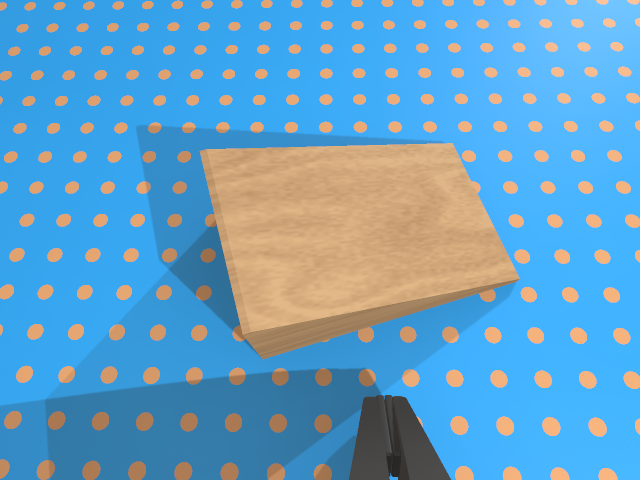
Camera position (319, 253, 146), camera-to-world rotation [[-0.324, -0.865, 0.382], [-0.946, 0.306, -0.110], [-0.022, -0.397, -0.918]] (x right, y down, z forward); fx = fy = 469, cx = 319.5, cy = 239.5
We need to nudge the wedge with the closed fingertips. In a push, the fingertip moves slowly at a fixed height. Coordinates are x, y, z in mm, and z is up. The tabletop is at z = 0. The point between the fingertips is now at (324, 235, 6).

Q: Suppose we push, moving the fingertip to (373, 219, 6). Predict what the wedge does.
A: It slides, and turns counterclockwise by about 20° (seen from above).

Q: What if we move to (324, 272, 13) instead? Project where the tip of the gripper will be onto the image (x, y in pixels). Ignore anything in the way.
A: (254, 452)
